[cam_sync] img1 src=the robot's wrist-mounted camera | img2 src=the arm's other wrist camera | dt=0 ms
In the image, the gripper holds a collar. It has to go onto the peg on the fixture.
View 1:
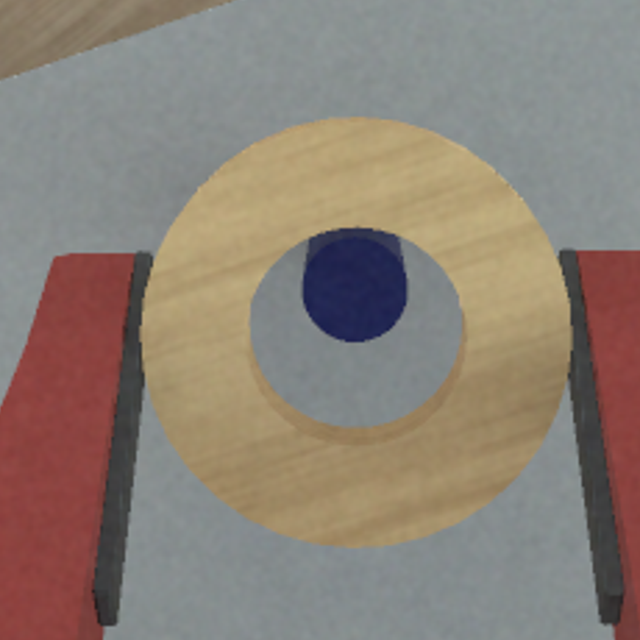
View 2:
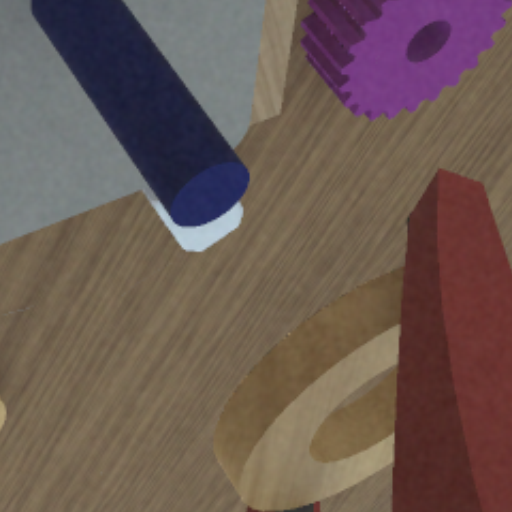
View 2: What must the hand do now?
It's lined up and straight, so slide it straight on.
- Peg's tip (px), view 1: (354, 289)
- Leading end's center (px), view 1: (355, 323)
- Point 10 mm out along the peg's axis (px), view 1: (355, 308)
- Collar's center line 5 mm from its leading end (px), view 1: (355, 335)
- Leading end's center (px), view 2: (350, 368)
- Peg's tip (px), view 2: (210, 195)
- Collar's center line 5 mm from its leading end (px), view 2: (376, 403)
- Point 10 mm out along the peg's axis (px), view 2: (253, 256)
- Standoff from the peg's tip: 27.7 mm
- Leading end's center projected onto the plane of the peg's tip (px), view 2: (225, 193)
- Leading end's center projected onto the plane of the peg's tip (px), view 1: (354, 268)

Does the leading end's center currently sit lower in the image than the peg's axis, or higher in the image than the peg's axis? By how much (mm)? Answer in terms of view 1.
Higher, 2.1 mm

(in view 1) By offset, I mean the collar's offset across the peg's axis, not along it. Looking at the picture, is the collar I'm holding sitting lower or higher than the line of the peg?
higher
